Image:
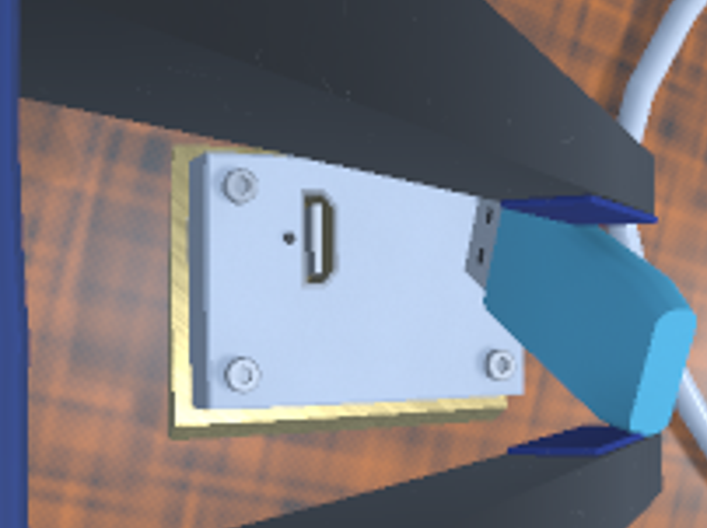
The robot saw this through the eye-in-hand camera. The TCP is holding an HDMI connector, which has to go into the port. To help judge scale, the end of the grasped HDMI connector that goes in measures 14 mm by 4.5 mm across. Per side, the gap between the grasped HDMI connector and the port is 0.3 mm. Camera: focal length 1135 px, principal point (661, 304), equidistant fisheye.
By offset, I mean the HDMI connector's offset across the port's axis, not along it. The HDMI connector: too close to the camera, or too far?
Too far

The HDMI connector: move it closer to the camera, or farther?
Closer

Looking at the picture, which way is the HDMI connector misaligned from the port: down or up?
Down

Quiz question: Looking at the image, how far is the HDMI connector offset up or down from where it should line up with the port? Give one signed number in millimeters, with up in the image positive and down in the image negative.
-3.2 mm

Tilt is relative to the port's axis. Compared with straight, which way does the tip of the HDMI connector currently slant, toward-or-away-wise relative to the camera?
Away from the camera

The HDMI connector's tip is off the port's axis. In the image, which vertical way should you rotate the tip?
Down

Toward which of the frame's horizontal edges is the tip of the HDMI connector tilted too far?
Toward the top edge

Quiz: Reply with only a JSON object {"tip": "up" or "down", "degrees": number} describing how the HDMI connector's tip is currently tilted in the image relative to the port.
{"tip": "up", "degrees": 26}
